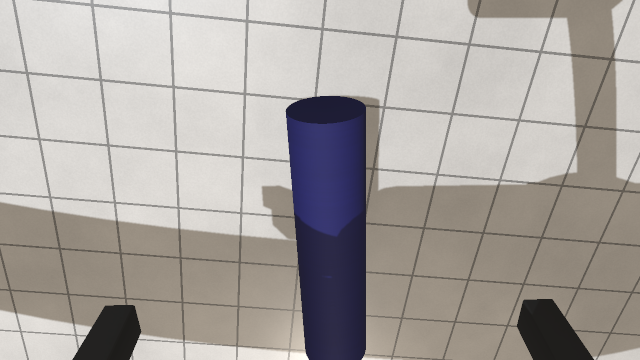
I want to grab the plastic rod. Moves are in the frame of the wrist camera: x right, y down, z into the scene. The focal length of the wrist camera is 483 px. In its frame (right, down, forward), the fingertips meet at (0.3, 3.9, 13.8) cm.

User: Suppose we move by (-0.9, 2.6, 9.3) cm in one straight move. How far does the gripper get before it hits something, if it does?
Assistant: All the way

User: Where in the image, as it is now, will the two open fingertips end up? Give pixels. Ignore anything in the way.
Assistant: (192, 317) and (420, 314)

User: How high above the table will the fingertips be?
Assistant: 2.5 cm

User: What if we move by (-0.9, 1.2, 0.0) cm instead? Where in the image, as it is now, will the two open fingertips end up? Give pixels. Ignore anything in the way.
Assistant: (108, 359) and (489, 354)

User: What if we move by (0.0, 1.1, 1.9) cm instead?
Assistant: (160, 335) and (495, 330)

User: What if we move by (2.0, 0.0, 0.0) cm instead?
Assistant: (207, 319) and (588, 313)

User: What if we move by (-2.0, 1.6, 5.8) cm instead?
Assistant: (141, 318) and (410, 314)

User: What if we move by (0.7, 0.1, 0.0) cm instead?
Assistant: (163, 321) and (546, 316)
